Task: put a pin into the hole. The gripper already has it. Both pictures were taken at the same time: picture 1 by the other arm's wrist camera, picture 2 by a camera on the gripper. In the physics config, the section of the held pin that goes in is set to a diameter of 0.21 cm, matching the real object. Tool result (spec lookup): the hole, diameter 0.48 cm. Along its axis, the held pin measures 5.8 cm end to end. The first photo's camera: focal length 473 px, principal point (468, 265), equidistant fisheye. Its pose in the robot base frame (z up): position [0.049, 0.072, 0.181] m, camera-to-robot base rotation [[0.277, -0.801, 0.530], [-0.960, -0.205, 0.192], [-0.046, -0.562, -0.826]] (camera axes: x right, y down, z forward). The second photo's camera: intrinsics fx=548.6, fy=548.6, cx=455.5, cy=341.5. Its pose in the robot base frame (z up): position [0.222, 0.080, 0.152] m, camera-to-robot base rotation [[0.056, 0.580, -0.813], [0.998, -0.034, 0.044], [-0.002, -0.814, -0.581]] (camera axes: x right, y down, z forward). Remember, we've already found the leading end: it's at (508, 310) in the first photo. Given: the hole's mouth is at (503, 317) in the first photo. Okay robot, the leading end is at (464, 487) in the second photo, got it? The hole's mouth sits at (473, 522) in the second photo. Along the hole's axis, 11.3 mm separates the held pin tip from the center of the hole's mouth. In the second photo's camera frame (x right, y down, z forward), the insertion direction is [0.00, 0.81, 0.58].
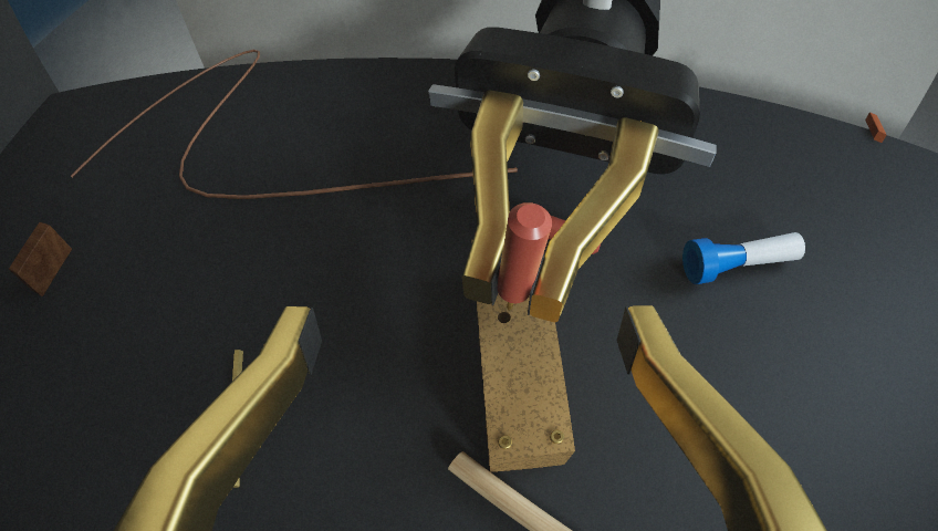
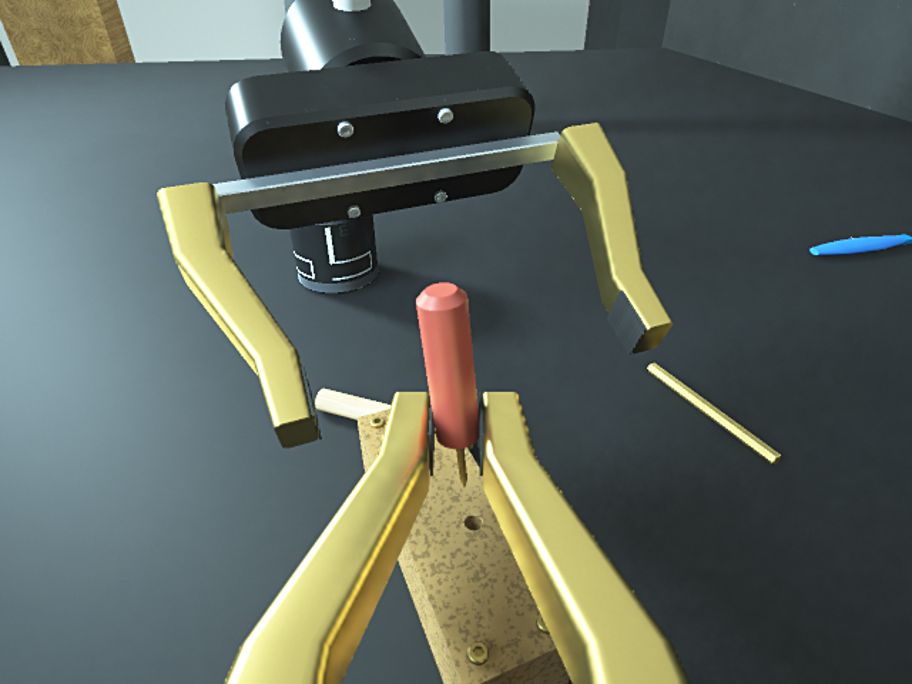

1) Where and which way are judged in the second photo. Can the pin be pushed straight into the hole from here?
Not yet. Tilt the pin's upper end 6° right and 4° towards the camera, pivoting on its leading end. Move the pin 2.5 mm right and 2.6 mm towards the camera. Then slide it straight in.
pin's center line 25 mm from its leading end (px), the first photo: (516, 277)
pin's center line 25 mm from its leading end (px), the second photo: (455, 412)
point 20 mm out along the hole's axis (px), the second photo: (474, 472)
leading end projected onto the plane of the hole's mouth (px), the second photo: (464, 514)
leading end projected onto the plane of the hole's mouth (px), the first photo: (508, 325)

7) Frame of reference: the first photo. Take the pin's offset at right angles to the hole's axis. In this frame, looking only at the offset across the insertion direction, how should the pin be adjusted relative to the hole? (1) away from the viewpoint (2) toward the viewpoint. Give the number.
1

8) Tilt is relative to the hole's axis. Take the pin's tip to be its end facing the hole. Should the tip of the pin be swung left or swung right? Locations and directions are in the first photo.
It should be swung right.

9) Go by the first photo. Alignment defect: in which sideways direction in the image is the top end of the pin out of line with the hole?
Right
